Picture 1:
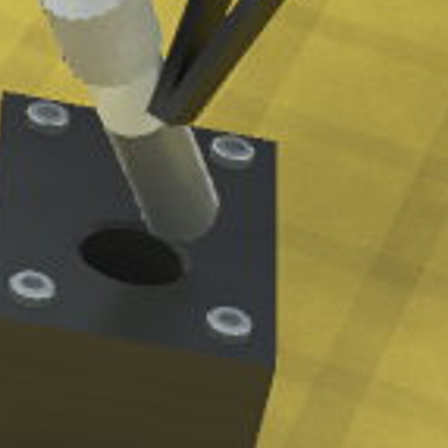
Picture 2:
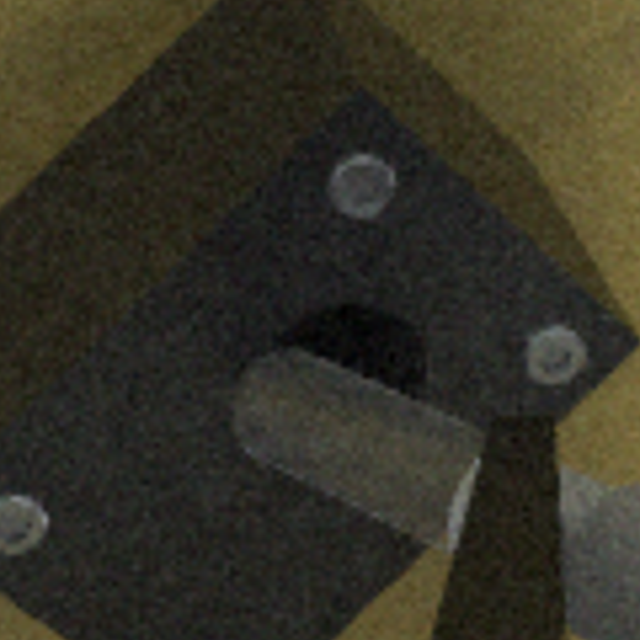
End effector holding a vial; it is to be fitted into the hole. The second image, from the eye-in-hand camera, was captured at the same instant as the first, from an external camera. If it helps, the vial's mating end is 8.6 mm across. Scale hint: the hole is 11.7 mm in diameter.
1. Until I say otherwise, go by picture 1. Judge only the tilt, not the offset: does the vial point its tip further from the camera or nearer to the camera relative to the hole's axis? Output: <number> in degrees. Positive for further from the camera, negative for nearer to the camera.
29
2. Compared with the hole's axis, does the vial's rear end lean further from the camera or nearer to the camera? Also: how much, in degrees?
nearer, 29°
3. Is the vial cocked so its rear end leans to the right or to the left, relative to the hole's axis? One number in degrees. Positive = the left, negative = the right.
20
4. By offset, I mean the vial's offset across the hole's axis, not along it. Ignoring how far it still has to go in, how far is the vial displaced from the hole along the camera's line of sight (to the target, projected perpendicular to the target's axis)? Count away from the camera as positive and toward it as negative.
+4.3 mm
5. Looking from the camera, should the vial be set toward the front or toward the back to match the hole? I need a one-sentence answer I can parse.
It should be set toward the front.
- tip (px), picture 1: [182, 213]
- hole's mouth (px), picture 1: [132, 252]
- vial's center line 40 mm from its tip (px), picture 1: [99, 11]
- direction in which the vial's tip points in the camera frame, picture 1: [0.26, 0.53, 0.81]
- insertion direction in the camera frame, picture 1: [-0.17, 0.83, 0.53]
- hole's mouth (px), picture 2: [344, 376]
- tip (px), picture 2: [271, 399]
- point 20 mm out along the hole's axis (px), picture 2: [390, 510]
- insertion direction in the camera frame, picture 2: [-0.30, -0.34, 0.89]
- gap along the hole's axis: 3.9 mm
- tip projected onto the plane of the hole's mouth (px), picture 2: [264, 375]
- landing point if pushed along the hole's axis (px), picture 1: [176, 241]
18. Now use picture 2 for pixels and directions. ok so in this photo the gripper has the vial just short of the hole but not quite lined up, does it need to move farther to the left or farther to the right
farther to the right
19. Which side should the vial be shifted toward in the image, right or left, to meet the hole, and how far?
Right, 5.8 mm
